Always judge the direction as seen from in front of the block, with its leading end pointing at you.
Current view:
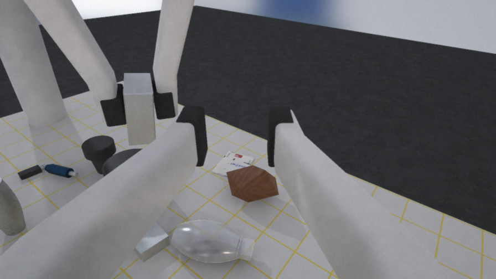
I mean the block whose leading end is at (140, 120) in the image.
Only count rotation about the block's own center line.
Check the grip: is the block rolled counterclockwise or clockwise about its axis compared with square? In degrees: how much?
6 deg clockwise

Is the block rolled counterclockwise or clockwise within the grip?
Clockwise
